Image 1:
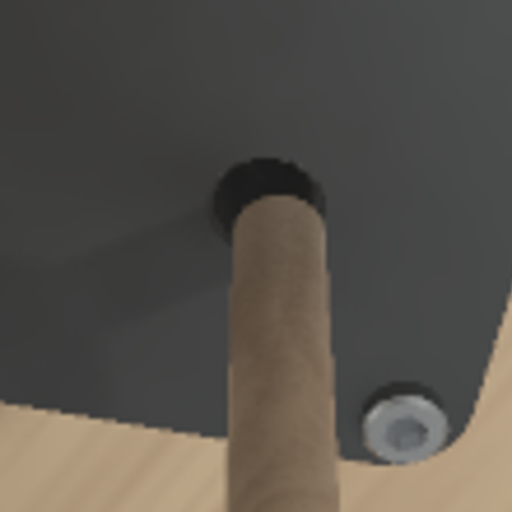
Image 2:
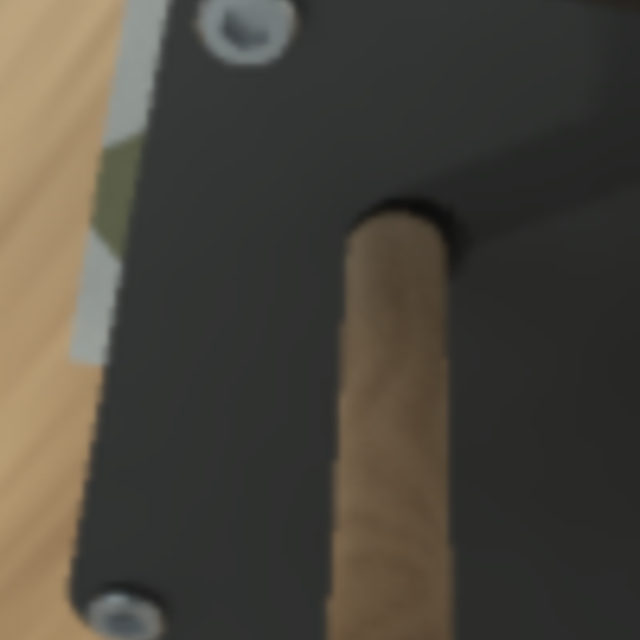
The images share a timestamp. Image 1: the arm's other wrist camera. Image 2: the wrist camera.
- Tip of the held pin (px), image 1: [279, 235]
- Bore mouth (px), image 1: [266, 206]
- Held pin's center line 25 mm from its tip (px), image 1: [282, 481]
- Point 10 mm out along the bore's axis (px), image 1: [264, 295]
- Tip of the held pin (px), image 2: [396, 251]
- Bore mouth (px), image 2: [409, 245]
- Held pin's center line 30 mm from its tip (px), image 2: [391, 574]
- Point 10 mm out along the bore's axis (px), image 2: [410, 334]
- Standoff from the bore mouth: 2 mm
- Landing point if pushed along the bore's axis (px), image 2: [396, 234]
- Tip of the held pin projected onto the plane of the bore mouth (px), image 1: [279, 218]
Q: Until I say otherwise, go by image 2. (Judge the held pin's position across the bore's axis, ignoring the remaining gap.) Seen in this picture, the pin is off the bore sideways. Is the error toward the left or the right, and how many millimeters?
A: Toward the left, 1 mm
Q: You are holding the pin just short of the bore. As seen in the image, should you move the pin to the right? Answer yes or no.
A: Yes
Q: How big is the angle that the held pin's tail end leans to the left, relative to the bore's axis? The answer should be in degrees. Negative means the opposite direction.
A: +0.6
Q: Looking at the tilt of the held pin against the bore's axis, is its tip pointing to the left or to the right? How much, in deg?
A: Right, 0.6°
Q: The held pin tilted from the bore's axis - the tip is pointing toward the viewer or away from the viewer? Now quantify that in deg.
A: Toward, 2.7°
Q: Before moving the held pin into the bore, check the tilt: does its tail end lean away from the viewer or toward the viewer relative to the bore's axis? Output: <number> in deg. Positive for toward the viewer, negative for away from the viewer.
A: -2.7
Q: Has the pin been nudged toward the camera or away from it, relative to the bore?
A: Toward it
